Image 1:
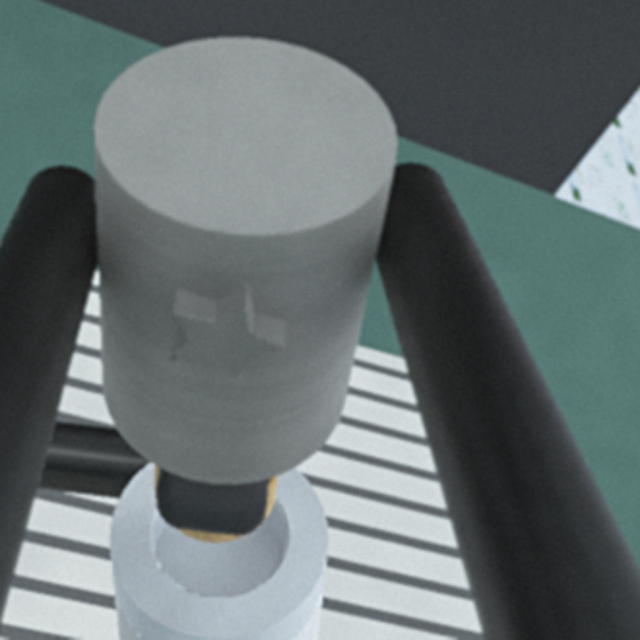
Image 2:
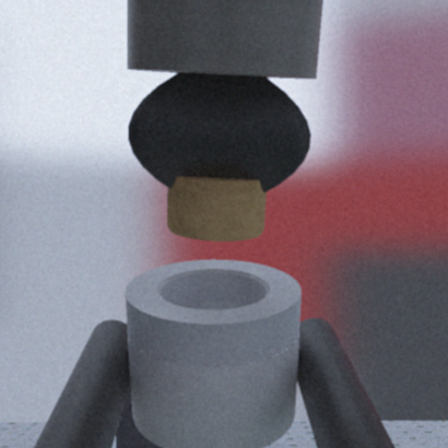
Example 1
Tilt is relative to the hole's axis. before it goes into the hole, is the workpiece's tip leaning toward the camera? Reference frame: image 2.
yes
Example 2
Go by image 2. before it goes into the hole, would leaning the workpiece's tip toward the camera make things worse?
yes
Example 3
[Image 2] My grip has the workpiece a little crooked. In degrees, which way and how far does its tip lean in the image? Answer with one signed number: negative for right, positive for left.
2.7°
